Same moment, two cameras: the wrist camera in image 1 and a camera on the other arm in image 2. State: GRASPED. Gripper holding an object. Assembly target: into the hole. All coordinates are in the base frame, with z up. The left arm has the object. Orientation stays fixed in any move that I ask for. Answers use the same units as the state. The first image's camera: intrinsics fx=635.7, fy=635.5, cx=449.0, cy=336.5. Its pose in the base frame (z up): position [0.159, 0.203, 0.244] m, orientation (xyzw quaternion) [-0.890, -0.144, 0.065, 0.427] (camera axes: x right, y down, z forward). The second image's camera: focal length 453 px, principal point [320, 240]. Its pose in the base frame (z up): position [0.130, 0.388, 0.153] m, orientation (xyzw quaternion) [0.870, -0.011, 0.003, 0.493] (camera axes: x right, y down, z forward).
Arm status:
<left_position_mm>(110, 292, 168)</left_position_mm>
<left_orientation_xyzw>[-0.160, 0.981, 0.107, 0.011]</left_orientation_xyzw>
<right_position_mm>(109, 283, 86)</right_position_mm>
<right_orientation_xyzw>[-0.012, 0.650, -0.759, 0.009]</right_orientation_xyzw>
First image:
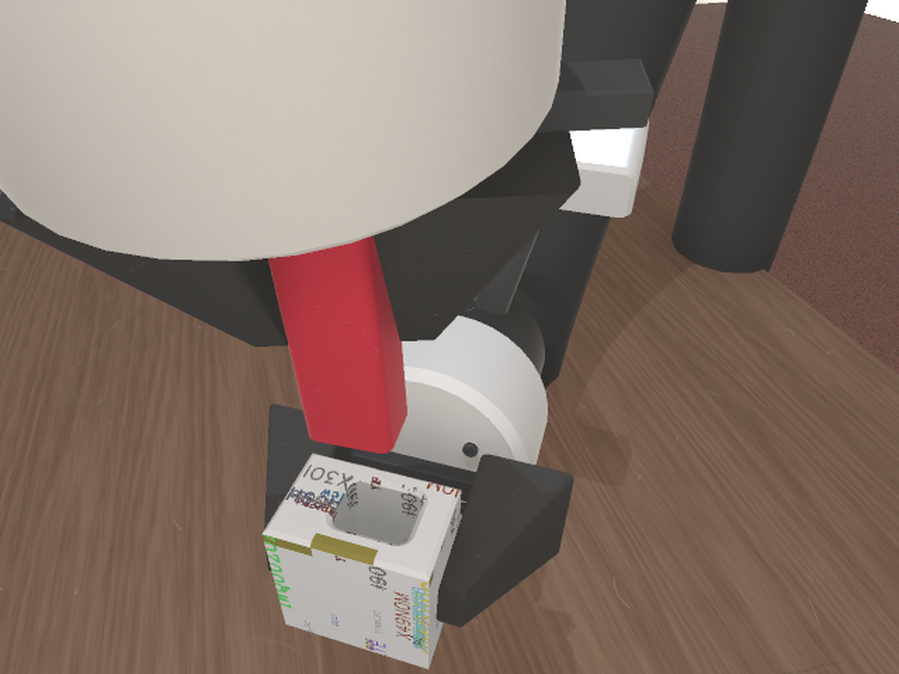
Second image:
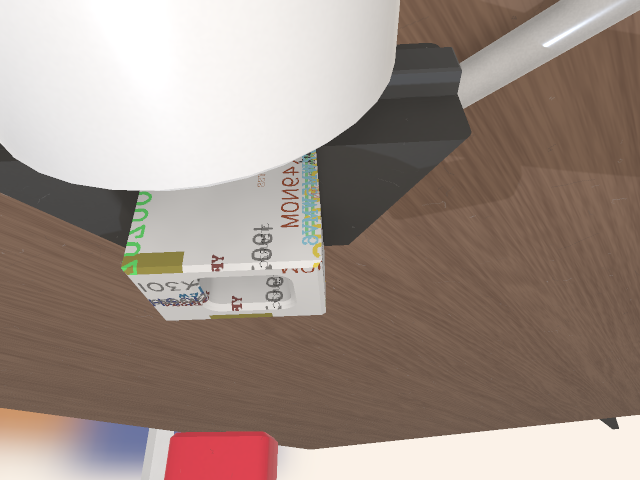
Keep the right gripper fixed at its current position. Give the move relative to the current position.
(0, 0, 0)
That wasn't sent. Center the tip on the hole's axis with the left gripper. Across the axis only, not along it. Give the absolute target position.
(112, 294, 168)
